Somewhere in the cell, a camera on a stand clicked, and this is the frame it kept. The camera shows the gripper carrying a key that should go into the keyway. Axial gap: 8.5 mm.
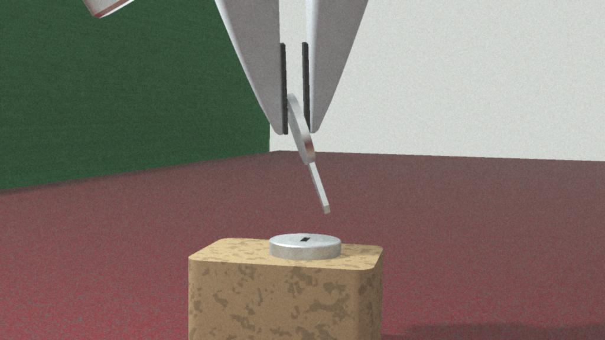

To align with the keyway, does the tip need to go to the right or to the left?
Left

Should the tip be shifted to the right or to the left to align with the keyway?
Left

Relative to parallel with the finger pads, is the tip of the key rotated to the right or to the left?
Right

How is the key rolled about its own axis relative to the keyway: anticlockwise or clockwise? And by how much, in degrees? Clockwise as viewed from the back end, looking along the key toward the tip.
Anticlockwise, 19.1°

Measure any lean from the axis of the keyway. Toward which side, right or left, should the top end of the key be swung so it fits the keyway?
right

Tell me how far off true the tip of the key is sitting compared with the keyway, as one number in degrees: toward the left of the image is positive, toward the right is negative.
-19.7°

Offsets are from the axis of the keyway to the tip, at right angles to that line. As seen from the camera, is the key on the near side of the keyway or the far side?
far

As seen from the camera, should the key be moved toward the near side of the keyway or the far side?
near

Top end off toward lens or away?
away

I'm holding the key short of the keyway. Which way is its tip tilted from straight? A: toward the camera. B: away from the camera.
A

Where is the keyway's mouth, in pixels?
(305, 239)

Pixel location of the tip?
(327, 212)

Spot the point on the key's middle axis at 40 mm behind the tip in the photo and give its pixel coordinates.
(293, 111)

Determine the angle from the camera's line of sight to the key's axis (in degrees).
86.1°

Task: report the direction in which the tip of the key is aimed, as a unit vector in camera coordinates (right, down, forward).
[0.32, 0.95, -0.01]

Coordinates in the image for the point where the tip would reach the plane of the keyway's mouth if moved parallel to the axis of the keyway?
(327, 235)

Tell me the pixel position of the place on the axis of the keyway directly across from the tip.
(305, 216)
